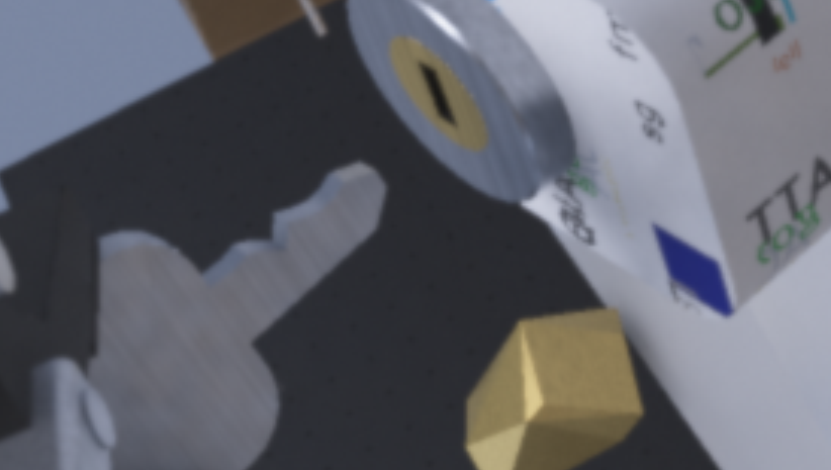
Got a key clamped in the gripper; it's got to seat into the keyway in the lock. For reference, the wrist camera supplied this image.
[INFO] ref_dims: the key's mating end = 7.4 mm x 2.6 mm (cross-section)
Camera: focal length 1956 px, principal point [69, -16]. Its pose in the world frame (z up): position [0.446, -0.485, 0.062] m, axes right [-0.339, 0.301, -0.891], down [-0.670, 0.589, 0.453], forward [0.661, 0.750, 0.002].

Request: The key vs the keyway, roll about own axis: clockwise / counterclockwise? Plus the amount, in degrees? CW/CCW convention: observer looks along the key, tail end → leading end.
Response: 11° counterclockwise

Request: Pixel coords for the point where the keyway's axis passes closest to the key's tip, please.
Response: [352, 161]

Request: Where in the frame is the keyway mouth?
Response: [437, 93]

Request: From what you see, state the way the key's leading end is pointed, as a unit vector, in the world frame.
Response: [0.29, 0.00, -0.96]

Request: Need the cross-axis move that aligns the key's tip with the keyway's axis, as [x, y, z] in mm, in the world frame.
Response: [3.0, 0.9, 0.9]

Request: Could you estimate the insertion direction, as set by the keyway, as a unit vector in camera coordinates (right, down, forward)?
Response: [0.79, -0.57, 0.24]

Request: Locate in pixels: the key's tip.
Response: [373, 174]

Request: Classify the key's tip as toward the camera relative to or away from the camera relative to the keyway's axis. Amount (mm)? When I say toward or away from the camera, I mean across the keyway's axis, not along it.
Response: 2.4 mm toward

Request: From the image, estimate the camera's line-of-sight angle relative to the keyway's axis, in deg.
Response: 70

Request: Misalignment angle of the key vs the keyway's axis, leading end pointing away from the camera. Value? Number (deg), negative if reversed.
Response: -3

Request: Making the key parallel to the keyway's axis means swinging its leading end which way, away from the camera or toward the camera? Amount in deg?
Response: 3° away

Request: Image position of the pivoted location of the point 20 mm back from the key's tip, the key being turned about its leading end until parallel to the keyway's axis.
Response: [206, 307]

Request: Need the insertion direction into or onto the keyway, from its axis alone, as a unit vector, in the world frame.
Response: [0.27, 0.08, -0.96]

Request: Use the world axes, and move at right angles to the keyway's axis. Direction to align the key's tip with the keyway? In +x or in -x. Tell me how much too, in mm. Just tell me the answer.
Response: 3.0 mm +x

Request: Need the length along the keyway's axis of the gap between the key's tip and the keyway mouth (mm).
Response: 10.8

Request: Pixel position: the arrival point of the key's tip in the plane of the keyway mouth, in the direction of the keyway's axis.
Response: [459, 106]

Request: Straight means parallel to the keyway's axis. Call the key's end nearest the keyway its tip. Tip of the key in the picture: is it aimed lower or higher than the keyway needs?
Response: higher
